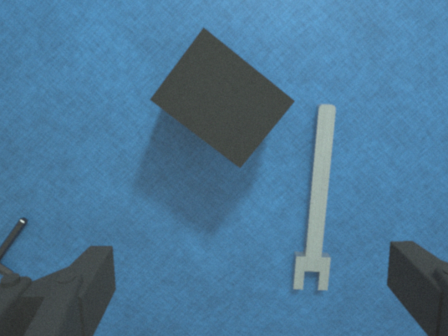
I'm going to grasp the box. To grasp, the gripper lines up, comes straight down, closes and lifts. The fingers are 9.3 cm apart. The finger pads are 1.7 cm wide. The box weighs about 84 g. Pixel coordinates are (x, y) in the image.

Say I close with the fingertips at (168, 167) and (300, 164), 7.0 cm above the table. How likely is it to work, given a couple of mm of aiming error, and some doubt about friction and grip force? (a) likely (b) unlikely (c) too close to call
b
